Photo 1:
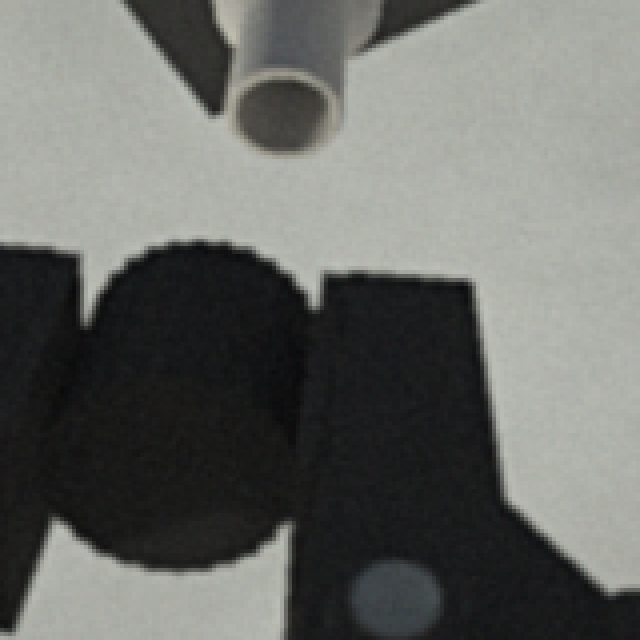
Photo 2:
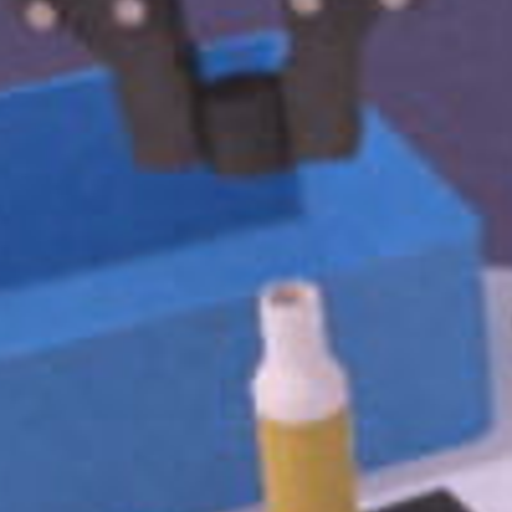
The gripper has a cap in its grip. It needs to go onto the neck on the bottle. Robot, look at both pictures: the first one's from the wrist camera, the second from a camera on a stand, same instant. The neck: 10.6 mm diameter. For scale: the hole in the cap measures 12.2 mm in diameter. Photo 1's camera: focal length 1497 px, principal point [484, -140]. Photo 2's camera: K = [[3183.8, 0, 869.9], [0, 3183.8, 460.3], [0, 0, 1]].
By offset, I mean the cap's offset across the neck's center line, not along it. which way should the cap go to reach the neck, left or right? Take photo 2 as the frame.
right

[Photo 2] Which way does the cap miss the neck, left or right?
left

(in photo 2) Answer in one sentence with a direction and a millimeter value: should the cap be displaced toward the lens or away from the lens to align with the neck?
It should be displaced 1.3 mm toward the lens.

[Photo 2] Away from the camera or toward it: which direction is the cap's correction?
Toward the camera.

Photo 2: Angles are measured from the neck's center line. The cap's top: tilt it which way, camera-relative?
Toward the camera.

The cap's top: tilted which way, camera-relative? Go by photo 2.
Away from the camera.
